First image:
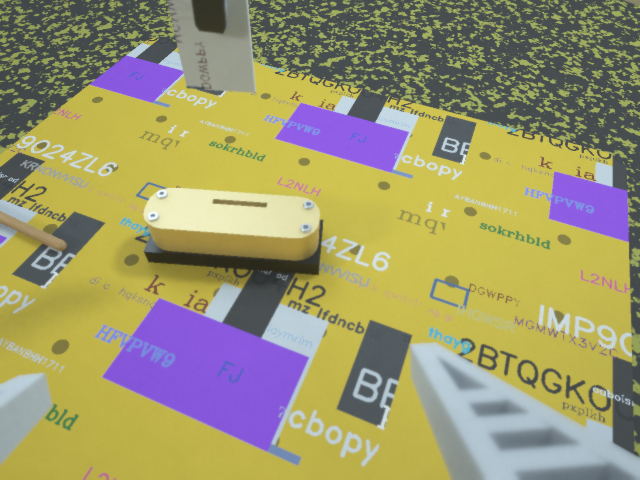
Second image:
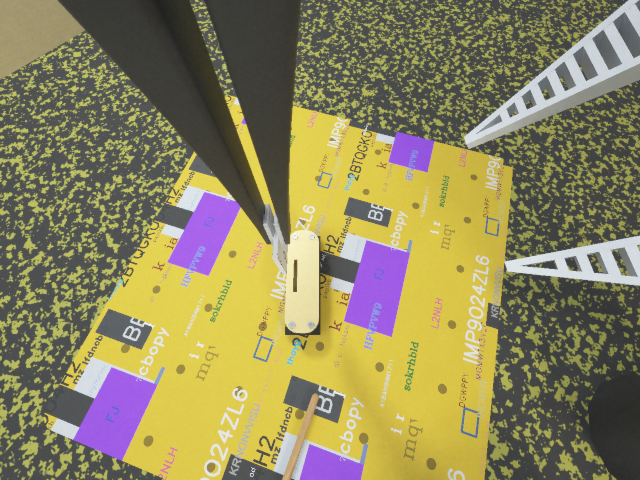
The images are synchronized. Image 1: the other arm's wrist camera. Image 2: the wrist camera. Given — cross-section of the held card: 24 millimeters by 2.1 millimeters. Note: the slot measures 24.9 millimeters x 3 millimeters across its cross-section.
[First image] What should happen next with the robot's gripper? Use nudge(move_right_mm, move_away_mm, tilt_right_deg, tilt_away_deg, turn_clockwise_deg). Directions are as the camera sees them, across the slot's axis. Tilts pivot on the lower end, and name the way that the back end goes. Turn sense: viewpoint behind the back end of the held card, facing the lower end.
nudge(0.0, 0.0, 0, 0, 0)
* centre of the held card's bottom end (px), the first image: (221, 89)
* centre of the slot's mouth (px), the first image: (239, 203)
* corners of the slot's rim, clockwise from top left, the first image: (213, 198), (267, 202), (266, 207), (211, 203)
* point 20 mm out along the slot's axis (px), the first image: (234, 170)
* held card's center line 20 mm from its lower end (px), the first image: (212, 33)
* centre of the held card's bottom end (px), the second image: (285, 253)
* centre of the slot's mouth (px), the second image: (295, 275)
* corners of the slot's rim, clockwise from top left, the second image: (293, 259), (297, 259), (296, 292), (292, 292)
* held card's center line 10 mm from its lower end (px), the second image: (283, 247)
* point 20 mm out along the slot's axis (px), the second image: (292, 269)
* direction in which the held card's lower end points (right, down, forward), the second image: [0.01, 0.33, 0.94]
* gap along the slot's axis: 59 mm
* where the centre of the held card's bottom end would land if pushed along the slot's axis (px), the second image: (295, 275)
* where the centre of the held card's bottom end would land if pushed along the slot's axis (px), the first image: (239, 203)
